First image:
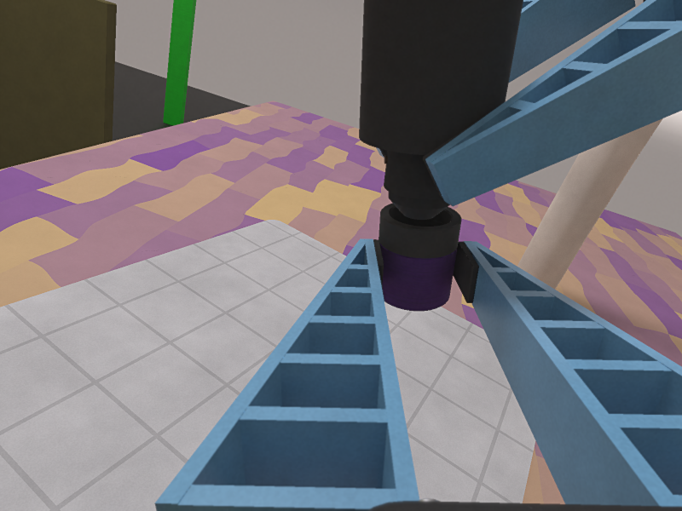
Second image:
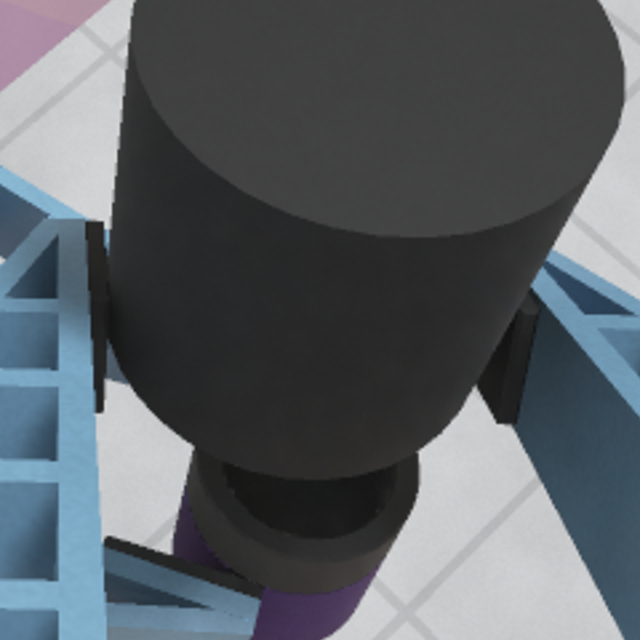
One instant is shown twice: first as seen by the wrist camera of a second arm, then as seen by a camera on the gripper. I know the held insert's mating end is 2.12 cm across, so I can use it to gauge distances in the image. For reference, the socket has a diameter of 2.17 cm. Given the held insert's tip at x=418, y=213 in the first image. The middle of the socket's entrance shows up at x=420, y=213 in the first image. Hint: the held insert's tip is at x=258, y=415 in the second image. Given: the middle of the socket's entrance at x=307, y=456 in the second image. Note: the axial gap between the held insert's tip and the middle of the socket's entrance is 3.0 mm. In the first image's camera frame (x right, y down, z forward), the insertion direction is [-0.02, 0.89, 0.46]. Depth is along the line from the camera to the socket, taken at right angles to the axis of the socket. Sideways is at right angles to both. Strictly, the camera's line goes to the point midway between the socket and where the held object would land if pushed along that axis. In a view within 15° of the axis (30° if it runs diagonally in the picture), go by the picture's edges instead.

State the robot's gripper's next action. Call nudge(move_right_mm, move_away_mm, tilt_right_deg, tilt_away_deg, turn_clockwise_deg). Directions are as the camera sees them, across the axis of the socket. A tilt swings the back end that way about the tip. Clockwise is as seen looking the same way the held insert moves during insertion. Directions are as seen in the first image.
nudge(0.7, 7.5, 0, 0, 0)
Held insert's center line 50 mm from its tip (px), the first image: x=436, y=49
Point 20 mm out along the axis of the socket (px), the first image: x=426, y=158
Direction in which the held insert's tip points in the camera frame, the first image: [-0.02, 0.89, 0.45]
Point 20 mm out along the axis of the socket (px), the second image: x=338, y=376
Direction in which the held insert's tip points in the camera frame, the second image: [-0.02, 0.55, 0.83]
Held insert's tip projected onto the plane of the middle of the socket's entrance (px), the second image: x=255, y=426
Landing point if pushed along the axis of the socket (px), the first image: x=417, y=221

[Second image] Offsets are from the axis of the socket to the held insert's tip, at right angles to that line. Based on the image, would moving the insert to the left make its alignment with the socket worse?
Yes

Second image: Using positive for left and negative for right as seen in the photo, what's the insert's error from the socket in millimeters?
+7 mm
